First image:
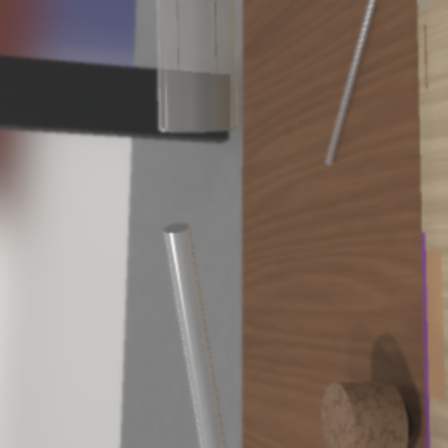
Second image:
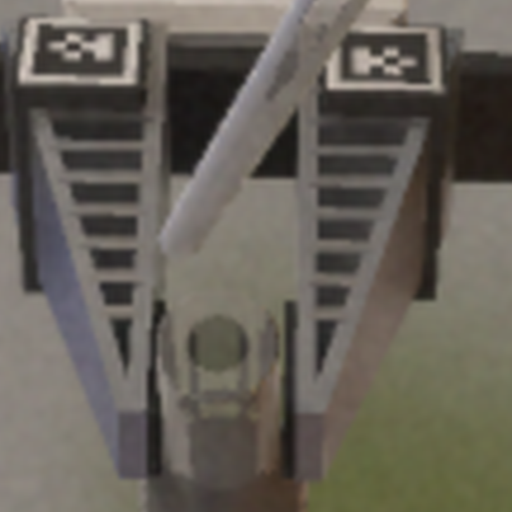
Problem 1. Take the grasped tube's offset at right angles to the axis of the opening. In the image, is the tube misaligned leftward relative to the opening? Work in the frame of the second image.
Yes
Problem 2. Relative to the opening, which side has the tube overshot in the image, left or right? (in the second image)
Left
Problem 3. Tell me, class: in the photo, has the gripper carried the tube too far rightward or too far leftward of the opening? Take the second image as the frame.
It has carried it too far leftward.
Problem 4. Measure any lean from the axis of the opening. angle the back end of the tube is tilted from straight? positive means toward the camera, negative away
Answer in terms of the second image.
+14°
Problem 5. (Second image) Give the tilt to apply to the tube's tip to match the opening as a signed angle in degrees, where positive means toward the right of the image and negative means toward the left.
+7°
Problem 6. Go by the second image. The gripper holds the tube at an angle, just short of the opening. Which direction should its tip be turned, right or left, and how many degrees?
Right, 7 degrees
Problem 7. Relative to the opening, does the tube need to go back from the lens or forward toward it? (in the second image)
Forward toward the lens, 5.9 mm.
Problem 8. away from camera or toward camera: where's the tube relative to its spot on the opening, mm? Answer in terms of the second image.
away from camera, 5.9 mm
